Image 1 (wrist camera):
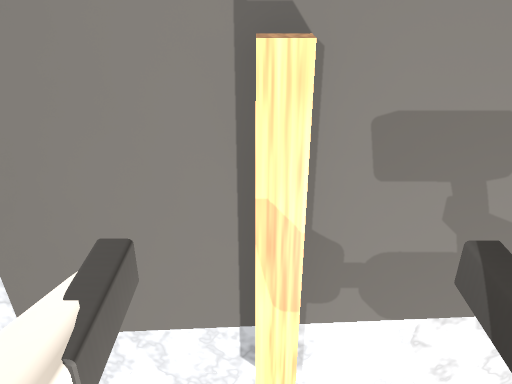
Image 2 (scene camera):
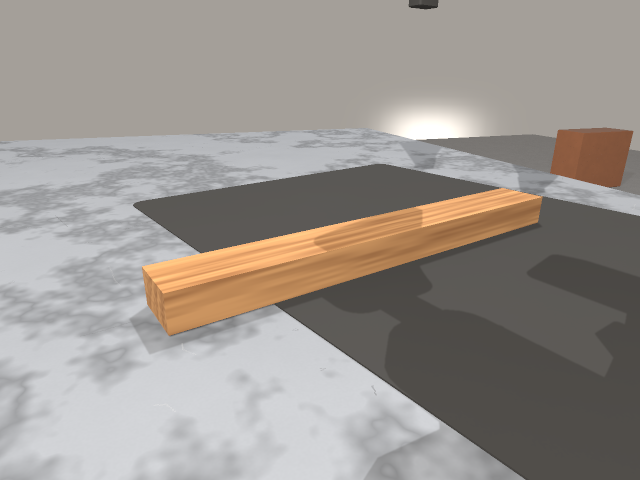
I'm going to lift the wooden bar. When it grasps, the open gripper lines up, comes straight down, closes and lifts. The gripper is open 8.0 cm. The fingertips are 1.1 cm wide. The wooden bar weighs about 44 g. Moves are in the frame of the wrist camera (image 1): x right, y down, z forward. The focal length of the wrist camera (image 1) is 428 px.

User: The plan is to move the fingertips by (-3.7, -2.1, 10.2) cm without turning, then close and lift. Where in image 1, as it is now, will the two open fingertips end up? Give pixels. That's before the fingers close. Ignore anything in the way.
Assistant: (120, 185) and (284, 185)

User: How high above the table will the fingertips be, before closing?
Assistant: 0.8 cm

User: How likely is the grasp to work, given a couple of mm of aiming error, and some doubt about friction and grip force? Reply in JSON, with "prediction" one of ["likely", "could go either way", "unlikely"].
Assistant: {"prediction": "unlikely"}

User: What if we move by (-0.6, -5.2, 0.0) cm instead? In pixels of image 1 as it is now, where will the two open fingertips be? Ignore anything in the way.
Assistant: (111, 53) and (432, 54)

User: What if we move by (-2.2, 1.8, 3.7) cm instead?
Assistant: (102, 297) and (340, 298)
